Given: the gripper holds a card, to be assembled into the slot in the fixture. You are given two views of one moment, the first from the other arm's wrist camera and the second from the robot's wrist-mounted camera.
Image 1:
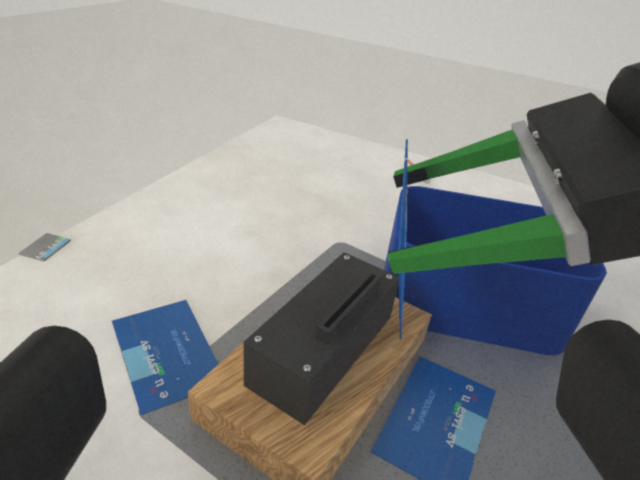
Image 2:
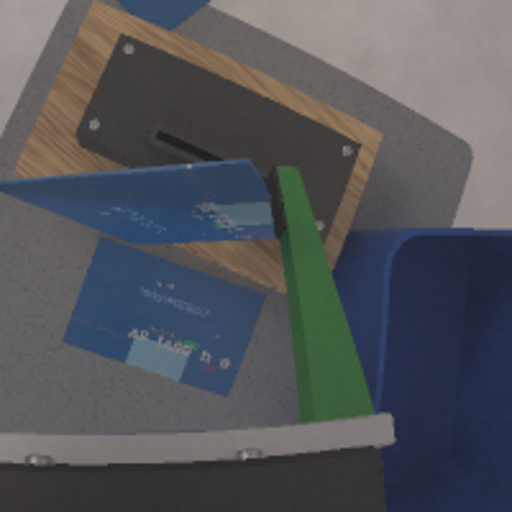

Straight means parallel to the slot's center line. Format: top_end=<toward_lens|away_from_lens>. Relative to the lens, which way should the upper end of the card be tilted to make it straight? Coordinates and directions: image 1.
top_end=away_from_lens

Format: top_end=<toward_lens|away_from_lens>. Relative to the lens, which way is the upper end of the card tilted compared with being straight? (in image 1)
top_end=toward_lens

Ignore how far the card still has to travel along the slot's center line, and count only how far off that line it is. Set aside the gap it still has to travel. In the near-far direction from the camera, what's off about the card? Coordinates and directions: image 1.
It's too near the camera.

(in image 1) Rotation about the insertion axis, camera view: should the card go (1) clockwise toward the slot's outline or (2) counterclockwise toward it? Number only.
1

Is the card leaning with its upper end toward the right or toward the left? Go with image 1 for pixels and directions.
Its upper end is leaning toward the left.

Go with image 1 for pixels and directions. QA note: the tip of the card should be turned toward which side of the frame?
Left
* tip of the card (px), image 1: (403,291)
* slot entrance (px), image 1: (351,299)
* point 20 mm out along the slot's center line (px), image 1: (356,272)
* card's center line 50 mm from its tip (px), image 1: (403,240)
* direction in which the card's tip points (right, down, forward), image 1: [0.15, 0.54, 0.83]
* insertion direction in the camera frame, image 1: [-0.09, 0.82, 0.57]
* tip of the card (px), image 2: (213,240)
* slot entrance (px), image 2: (228,166)
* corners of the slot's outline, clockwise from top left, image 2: (158,130), (298,193), (295,202), (155,138)
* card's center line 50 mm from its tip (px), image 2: (165,210)
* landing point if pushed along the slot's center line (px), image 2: (203,239)
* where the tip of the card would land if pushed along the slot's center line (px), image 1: (396,318)
